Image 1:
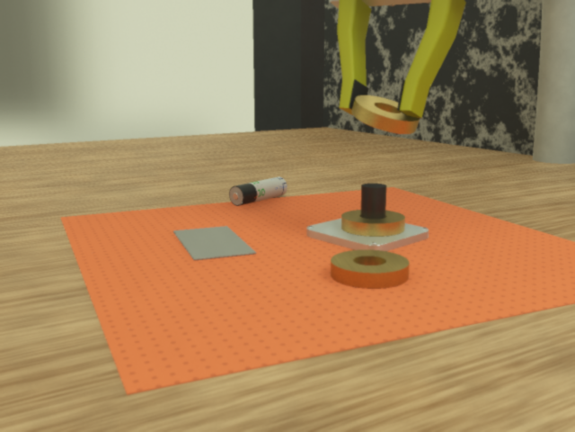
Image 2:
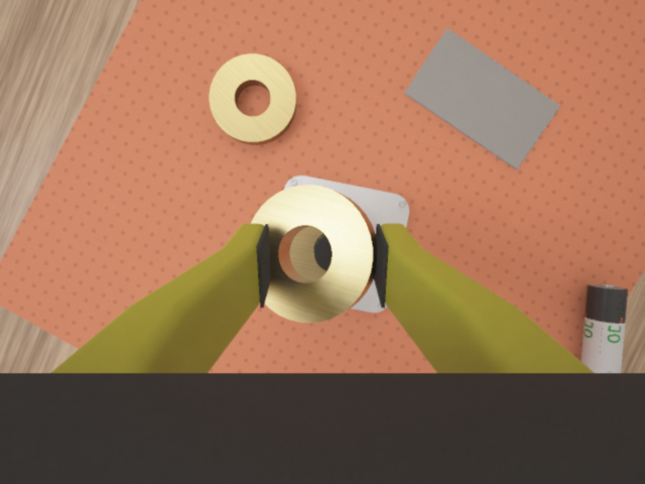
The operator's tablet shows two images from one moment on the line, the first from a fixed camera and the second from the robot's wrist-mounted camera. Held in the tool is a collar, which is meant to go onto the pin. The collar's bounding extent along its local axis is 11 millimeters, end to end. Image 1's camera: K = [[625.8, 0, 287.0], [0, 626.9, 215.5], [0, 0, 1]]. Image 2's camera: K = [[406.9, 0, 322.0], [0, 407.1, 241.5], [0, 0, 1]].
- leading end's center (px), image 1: [383, 120]
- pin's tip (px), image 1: [374, 185]
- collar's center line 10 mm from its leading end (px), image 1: [387, 108]
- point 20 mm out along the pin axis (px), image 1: [374, 161]
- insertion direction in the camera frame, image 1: [0.00, 0.97, 0.23]
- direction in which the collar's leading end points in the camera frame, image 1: [-0.24, 0.86, 0.45]
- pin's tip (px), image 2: [333, 253]
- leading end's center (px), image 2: [314, 253]
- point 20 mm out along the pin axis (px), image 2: [334, 256]
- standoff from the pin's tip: 54 mm
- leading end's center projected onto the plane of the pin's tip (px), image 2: [316, 245]
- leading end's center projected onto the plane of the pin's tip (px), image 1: [381, 187]
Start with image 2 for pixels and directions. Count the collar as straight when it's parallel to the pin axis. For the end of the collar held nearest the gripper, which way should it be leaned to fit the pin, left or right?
right
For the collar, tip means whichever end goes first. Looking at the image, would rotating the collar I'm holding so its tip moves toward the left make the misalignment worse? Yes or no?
No
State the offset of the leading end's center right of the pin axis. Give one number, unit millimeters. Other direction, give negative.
-9
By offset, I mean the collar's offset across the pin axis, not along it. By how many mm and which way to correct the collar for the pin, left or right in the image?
9 mm right
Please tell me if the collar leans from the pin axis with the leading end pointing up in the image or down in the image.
down
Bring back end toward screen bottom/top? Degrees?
Toward screen bottom, 3°
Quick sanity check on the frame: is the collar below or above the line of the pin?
Above
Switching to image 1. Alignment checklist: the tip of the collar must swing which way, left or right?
right
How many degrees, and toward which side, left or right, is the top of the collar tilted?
16 degrees, right
